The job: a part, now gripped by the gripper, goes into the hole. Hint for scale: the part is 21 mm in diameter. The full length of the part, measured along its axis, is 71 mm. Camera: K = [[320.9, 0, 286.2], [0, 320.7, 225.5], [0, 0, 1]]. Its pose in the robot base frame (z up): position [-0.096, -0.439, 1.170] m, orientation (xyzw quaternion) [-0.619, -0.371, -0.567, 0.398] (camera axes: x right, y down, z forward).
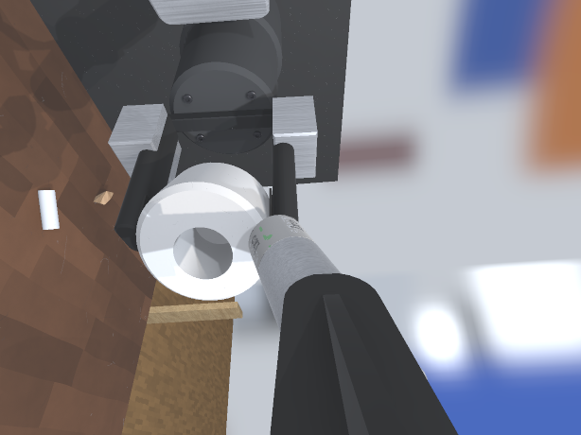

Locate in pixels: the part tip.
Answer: (276, 241)
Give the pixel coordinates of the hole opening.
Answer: (203, 254)
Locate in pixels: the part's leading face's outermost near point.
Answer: (284, 214)
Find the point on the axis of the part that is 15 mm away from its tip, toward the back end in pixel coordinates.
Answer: (288, 260)
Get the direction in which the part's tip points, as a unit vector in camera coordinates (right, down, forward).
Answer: [-0.27, -0.37, 0.89]
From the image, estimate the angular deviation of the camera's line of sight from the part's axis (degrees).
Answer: 28.6
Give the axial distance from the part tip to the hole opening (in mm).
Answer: 5.4
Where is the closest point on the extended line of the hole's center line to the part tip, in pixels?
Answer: (199, 261)
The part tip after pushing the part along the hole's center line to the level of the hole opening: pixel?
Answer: (277, 235)
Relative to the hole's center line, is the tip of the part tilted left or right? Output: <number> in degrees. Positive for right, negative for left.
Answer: -14.3
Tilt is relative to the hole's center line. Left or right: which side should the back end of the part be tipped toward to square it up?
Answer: Left
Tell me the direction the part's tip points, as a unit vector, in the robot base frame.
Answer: [0.00, 0.96, -0.28]
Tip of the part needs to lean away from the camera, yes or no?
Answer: No
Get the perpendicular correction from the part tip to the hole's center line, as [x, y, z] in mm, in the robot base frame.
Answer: [5.8, -0.3, -29.6]
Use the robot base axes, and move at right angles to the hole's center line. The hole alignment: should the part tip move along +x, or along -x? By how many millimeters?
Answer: 5.8 mm +x
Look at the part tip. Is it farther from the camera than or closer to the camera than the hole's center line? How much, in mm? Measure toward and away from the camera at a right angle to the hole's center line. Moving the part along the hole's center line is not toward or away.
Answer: 16.5 mm closer
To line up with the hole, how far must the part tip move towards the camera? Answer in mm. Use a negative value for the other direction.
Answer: -16.5
